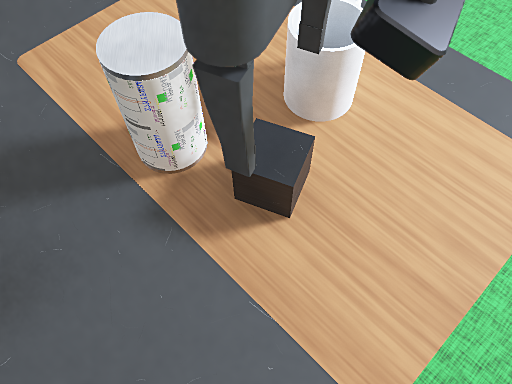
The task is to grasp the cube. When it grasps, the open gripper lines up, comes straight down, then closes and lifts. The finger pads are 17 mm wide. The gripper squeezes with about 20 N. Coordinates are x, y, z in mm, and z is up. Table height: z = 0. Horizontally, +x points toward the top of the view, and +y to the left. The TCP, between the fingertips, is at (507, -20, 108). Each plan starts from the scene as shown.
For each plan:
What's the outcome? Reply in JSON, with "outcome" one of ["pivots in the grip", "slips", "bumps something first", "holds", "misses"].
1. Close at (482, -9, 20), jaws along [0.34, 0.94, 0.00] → {"outcome": "holds"}
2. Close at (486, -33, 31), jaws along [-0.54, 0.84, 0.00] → {"outcome": "slips"}
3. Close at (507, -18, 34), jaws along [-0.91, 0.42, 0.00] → {"outcome": "holds"}
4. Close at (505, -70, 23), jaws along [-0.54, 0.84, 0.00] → {"outcome": "bumps something first"}
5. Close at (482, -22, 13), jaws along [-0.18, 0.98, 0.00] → {"outcome": "slips"}
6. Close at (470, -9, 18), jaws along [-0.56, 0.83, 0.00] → {"outcome": "slips"}
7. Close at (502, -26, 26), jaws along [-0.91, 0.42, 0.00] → {"outcome": "holds"}
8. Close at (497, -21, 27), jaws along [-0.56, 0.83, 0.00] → {"outcome": "holds"}
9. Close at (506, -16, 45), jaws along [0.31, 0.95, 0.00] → {"outcome": "bumps something first"}
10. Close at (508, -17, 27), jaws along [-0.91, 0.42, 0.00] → {"outcome": "holds"}
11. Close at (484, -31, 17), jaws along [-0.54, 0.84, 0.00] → {"outcome": "slips"}
